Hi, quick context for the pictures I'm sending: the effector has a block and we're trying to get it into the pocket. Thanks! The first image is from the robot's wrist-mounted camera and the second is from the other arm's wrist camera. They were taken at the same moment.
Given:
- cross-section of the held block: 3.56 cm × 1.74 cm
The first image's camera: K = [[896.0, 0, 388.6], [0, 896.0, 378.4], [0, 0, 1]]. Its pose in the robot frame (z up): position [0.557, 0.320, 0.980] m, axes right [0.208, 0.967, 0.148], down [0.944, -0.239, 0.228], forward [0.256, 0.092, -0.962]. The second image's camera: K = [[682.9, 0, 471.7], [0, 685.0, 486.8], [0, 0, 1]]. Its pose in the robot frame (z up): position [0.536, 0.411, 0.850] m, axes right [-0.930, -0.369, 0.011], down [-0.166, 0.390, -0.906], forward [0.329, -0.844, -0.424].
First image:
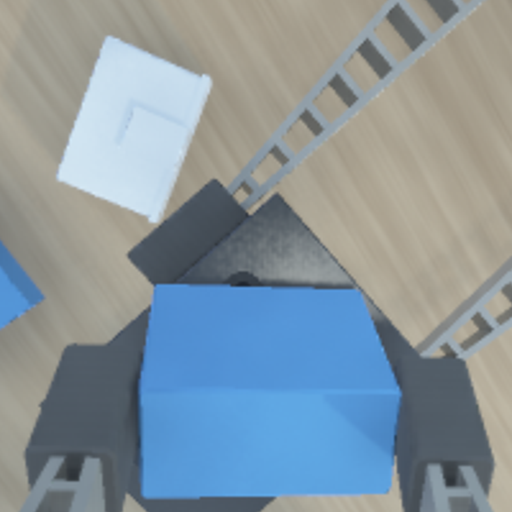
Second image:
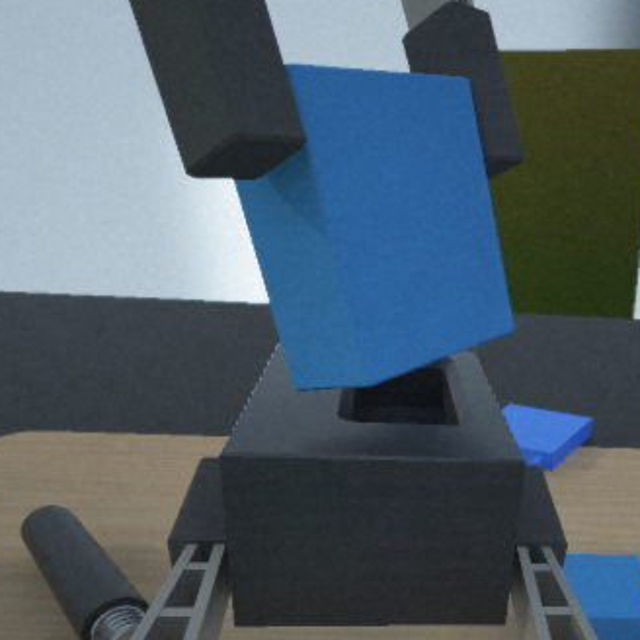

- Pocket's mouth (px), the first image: [204, 380]
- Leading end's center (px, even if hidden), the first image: [258, 332]
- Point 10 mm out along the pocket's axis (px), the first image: [199, 389]
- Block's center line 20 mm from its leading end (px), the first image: [264, 383]
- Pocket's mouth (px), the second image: [403, 384]
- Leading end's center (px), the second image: [412, 359]
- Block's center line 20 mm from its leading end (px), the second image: [381, 229]
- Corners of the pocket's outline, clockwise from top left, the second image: [357, 355], [444, 359], [462, 421], [349, 417]
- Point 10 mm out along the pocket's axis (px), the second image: [405, 330]
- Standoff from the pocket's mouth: 8.8 mm
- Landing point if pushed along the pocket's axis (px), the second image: [409, 411]
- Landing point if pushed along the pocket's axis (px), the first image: [259, 326]
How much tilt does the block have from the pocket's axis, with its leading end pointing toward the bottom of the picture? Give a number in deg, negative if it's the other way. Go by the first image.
-17.5
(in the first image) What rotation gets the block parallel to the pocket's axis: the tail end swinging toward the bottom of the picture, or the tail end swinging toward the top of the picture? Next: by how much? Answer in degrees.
17.5° up
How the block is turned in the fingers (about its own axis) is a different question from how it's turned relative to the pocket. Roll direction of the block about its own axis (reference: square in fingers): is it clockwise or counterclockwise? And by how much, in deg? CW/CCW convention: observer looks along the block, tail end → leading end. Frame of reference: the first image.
0.6° clockwise
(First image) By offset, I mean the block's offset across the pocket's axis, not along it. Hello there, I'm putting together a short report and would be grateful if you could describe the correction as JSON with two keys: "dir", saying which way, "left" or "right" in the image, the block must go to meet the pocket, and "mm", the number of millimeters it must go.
{"dir": "left", "mm": 10.4}
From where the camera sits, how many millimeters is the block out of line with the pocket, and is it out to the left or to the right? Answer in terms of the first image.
10.4 mm, to the right
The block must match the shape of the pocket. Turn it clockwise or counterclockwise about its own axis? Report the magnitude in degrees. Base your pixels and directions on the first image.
44.1° counterclockwise
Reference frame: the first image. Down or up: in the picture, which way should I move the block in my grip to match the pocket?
down
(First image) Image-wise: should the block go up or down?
Down
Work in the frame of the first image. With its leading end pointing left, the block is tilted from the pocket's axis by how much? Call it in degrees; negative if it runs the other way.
3.3
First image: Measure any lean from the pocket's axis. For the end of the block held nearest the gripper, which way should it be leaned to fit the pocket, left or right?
left
